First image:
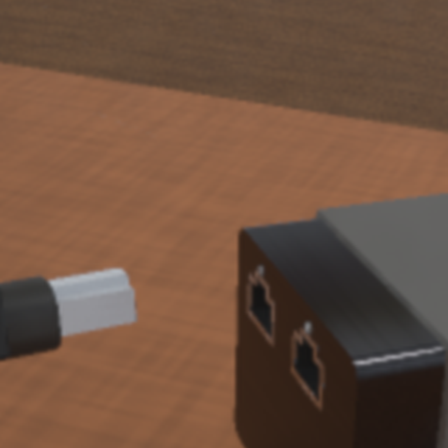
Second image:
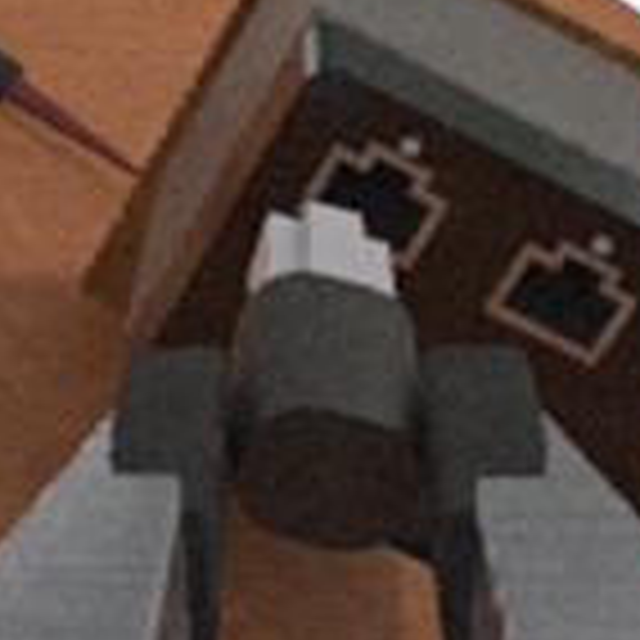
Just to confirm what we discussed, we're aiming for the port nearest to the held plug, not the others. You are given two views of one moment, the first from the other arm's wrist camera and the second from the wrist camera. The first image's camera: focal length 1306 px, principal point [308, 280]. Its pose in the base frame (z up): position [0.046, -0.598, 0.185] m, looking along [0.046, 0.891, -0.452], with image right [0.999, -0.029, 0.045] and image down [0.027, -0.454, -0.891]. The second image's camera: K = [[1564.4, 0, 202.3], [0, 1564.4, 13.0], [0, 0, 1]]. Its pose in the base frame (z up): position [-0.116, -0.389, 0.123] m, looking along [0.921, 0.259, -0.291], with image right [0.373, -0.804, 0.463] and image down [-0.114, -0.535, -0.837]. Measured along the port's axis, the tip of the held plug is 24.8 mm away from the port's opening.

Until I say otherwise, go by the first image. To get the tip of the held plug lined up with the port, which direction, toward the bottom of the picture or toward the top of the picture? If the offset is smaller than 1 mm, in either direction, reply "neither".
down
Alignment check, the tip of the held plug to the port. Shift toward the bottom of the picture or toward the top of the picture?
down
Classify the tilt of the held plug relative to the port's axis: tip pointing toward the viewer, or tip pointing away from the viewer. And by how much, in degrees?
away, 1°
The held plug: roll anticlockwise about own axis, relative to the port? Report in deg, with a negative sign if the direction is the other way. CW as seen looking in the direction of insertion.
12
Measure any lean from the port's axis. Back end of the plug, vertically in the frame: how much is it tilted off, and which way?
3°, down
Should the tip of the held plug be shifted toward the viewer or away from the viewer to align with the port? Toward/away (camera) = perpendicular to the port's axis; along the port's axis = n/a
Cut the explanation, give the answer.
toward
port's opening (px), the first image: [260, 308]
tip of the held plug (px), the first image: [127, 297]
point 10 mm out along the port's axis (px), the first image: [212, 316]
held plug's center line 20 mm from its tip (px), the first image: [25, 316]
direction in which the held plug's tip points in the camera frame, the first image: [0.91, -0.18, 0.37]
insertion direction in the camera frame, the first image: [0.92, -0.13, 0.36]
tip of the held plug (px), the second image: [318, 257]
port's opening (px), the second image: [372, 207]
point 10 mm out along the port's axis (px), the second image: [375, 246]
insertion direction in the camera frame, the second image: [0.07, -0.29, 0.95]
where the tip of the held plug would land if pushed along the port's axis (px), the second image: [317, 158]
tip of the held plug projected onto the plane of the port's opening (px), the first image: [247, 280]
